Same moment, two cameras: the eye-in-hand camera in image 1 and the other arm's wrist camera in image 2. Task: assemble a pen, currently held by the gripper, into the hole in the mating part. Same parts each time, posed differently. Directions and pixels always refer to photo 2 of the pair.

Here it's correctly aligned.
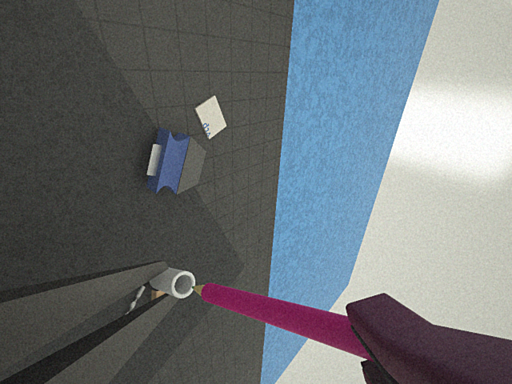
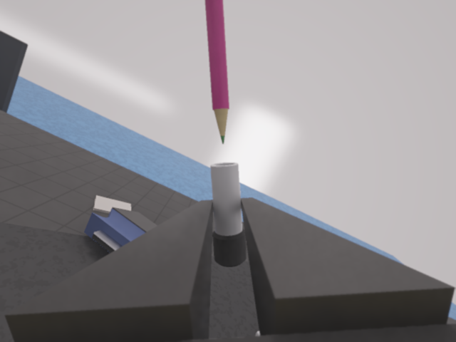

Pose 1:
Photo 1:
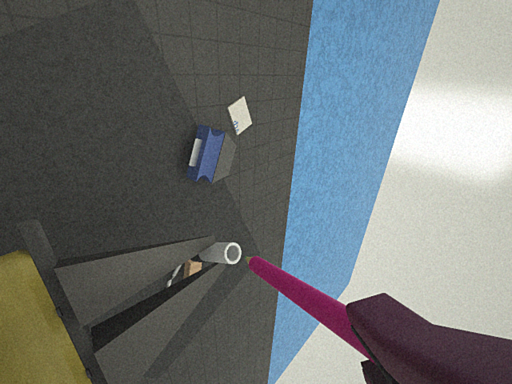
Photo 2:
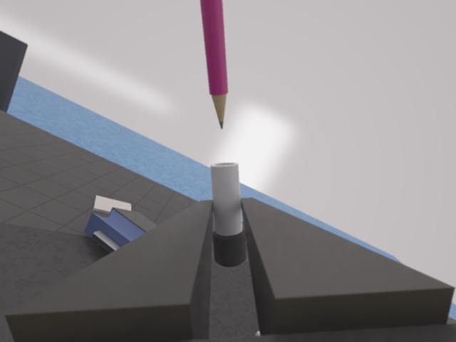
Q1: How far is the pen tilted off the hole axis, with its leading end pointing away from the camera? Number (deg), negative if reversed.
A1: 22

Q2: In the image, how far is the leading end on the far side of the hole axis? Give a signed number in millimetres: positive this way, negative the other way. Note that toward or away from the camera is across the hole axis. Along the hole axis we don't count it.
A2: -4

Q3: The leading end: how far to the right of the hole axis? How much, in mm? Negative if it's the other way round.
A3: 0

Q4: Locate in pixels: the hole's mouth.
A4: [224, 163]

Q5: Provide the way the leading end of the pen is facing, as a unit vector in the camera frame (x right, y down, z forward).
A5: [0.06, 0.85, 0.52]
